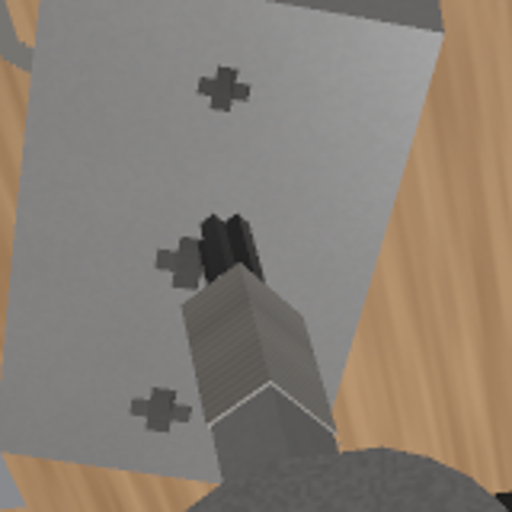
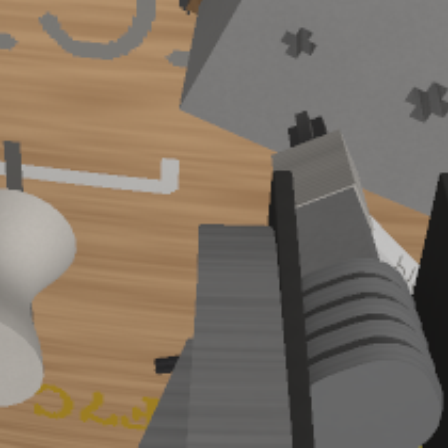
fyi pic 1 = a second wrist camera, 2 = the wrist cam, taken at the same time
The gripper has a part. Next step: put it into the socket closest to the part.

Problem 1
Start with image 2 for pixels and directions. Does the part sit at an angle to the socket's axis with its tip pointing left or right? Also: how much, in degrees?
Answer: 5° left
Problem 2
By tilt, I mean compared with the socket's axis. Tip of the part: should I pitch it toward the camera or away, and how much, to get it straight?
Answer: Toward, 10°
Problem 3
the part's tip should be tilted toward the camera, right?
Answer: yes
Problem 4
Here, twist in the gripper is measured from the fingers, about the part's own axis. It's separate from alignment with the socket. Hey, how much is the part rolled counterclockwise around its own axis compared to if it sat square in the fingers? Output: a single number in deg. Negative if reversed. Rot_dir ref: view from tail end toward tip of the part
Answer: 25
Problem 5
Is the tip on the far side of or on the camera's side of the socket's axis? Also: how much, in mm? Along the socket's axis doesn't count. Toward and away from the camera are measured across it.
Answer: 0.5 mm to the camera's side
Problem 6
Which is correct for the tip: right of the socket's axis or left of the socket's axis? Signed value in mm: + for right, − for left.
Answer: 0.9
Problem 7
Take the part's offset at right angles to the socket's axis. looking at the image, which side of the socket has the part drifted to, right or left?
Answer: right
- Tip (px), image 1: [222, 231]
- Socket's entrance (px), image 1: [223, 89]
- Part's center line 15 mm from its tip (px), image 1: [258, 371]
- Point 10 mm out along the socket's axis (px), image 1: [218, 156]
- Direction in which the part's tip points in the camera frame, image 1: [-0.21, -0.66, 0.72]
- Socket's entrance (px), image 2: [298, 43]
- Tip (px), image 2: [306, 126]
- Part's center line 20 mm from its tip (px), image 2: [326, 219]
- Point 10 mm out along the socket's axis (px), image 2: [298, 86]
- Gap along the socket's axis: 18.8 mm
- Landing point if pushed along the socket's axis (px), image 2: [306, 40]
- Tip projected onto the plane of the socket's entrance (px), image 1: [232, 96]
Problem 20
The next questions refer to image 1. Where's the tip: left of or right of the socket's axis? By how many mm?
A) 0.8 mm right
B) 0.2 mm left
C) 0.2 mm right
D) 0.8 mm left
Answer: A
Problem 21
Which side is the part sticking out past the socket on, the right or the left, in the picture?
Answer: right
